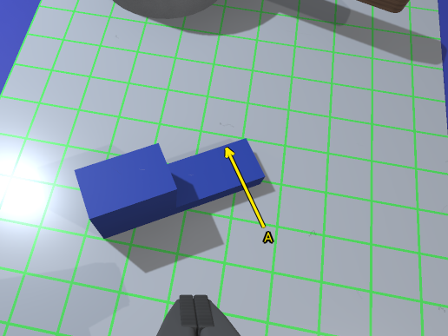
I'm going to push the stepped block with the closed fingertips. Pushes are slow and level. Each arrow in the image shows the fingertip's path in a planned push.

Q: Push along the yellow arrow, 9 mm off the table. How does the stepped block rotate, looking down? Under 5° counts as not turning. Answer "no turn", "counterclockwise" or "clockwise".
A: counterclockwise

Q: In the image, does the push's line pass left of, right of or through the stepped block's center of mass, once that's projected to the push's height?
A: Right of it

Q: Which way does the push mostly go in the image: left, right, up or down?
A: up

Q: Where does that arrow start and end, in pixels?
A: From (263, 226) to (226, 148)
